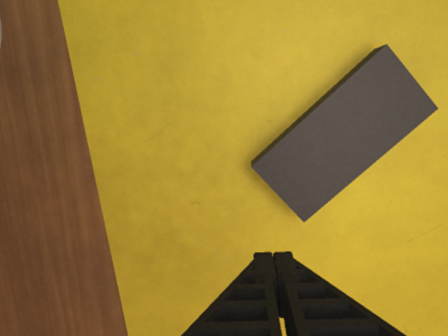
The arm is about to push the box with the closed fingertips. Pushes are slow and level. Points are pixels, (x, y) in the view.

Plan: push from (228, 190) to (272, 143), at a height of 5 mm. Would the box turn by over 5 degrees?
Yes
